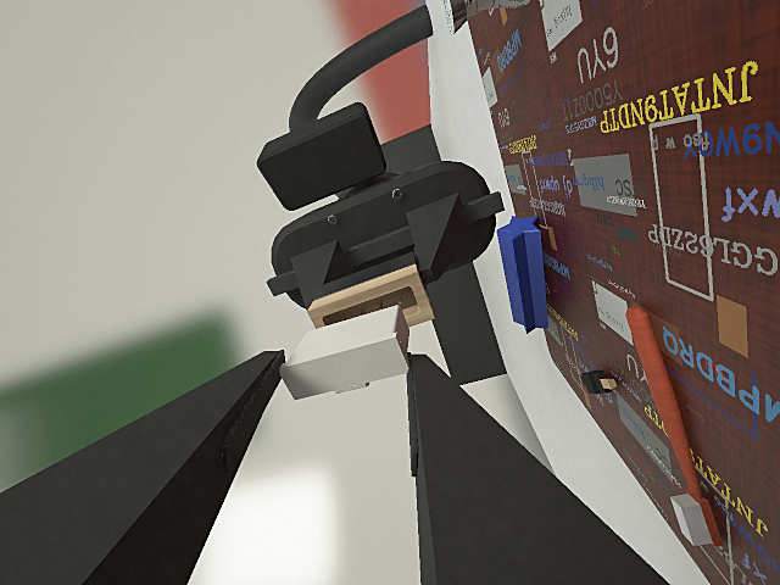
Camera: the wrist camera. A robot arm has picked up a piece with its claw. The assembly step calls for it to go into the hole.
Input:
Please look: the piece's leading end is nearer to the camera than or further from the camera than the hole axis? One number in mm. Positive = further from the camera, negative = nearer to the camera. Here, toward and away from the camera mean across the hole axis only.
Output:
1.7
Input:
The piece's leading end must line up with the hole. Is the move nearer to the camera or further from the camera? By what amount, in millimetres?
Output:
Nearer, 1.7 mm
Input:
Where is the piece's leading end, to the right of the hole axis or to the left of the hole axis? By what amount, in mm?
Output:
Left, 2.7 mm
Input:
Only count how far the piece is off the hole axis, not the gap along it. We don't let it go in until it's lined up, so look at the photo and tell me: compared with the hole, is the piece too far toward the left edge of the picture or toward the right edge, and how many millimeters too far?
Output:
Toward the left edge, 2.7 mm
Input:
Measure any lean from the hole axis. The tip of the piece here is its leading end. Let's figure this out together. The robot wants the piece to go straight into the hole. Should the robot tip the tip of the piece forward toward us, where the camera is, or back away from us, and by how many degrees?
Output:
Back away from us, 3 degrees.
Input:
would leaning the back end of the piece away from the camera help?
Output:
no
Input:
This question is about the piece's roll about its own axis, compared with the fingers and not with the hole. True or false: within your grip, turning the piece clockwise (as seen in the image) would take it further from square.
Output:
False
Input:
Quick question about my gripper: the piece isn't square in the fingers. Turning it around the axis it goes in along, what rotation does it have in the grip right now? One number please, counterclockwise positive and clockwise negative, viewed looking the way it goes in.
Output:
21°
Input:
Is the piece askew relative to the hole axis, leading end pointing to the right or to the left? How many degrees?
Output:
Right, 5°
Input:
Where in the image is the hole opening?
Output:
(370, 315)
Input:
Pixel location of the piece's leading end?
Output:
(357, 331)
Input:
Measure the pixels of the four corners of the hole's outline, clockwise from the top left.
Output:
(321, 317), (410, 285), (421, 313), (334, 342)
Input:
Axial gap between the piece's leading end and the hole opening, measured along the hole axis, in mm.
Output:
8.1 mm
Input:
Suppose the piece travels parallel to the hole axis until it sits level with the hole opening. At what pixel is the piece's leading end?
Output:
(360, 318)
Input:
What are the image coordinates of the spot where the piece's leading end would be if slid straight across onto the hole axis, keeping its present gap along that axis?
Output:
(368, 328)
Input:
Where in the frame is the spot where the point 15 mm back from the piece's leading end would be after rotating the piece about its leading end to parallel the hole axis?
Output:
(350, 363)
